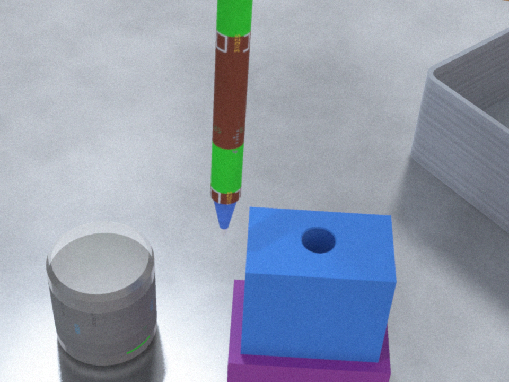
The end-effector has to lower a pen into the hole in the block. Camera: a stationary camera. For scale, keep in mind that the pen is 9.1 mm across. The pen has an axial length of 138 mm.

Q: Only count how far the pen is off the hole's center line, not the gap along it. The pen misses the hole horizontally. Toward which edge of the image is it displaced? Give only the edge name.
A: left
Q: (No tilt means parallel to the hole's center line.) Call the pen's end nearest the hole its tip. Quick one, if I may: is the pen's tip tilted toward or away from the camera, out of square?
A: Toward
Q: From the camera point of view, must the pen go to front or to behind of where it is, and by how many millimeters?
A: To behind, 11 mm
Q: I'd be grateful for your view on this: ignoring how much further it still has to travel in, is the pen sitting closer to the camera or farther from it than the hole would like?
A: closer
